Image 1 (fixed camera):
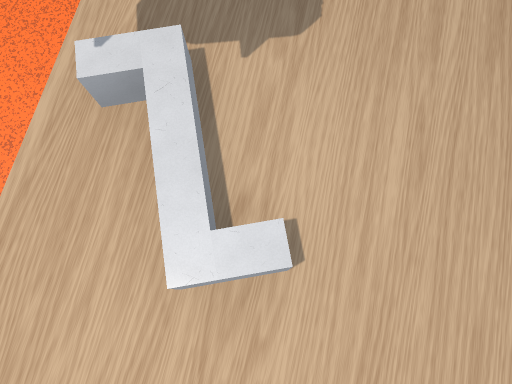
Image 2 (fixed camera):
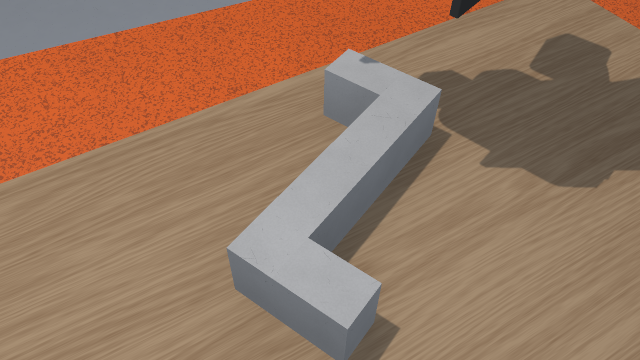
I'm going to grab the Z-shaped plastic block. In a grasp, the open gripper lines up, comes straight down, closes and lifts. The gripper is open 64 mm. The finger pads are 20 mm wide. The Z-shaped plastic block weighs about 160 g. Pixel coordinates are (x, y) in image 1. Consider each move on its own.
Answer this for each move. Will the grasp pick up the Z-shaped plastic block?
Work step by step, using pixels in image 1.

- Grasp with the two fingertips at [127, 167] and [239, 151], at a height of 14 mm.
Way in: clear.
The fingers overlap it by 20 mm from their tips.
Width at the pads: 23 mm
Once gripped, the pads press on it head-on.
Weight: about 160 g
Center of mass: [181, 155], 1 mm horizontally from the middle of where it's gripped
The pads can hold that.
Answer: Yes.

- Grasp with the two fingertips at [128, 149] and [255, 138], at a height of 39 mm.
Way in: clear.
Between the pads: nothing. They close 5 mm short of it.
Answer: No.

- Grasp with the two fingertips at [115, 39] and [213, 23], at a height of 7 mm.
Way in: clear.
Between the pads: nothing. They close 8 mm to the side of it.
Answer: No.

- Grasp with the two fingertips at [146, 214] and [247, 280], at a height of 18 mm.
Way in: a finger hits the Z-shaped plastic block at [261, 272].
Answer: No.

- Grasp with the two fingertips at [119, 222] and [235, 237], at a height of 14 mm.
Way in: a finger hits the Z-shaped plastic block at [229, 251].
Answer: No.
